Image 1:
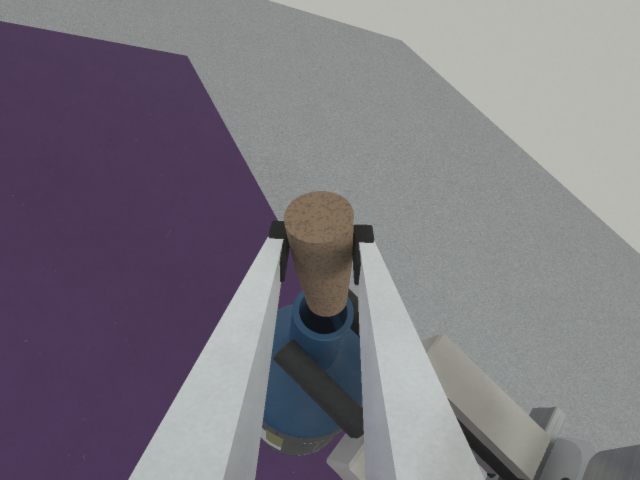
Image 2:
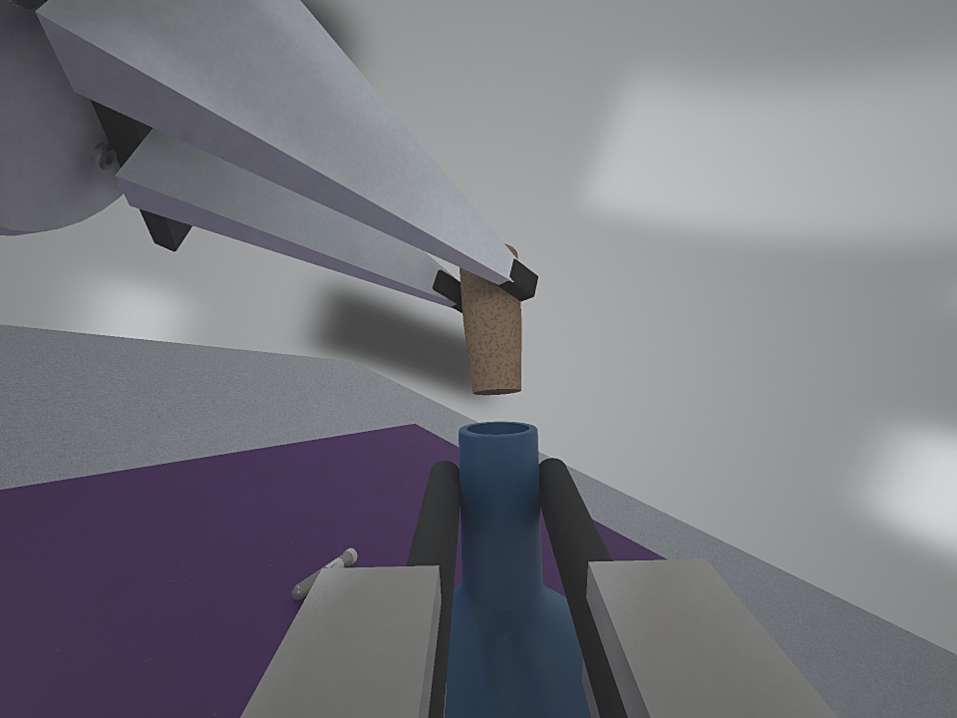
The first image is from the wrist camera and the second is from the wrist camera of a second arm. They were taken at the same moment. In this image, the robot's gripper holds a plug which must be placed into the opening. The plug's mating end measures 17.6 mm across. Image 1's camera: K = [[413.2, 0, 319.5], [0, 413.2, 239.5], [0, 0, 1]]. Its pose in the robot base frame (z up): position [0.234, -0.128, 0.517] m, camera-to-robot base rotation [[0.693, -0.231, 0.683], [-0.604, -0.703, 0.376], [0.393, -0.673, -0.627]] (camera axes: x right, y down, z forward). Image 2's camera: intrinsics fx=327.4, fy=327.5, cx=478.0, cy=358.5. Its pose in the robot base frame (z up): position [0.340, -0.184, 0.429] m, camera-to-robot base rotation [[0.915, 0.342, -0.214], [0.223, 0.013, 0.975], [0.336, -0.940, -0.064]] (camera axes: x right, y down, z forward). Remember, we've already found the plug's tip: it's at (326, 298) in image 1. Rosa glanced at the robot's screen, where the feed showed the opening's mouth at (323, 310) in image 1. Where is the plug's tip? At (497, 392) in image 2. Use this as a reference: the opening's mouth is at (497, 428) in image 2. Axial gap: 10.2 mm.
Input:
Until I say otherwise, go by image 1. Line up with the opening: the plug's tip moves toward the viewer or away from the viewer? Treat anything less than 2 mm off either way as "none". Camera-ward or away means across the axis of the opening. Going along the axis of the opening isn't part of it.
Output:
none
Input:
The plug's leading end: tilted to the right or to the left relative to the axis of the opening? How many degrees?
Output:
11° right
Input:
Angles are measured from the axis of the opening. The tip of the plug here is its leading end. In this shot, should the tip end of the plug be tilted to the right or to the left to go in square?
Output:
It should be tilted to the left.
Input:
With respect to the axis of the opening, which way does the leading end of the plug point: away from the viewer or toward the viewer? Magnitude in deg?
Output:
3° toward
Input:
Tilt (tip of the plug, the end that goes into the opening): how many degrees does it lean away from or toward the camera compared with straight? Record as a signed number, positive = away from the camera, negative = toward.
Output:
-3°
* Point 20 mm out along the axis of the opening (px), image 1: (330, 286)
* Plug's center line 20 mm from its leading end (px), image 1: (323, 264)
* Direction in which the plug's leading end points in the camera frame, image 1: [0.06, 0.63, 0.78]
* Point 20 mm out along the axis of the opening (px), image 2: (495, 358)
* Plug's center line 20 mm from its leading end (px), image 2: (492, 325)
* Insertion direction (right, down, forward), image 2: [0.03, 1.00, -0.02]
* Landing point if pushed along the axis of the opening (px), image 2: (498, 427)
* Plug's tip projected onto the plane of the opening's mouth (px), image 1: (323, 310)
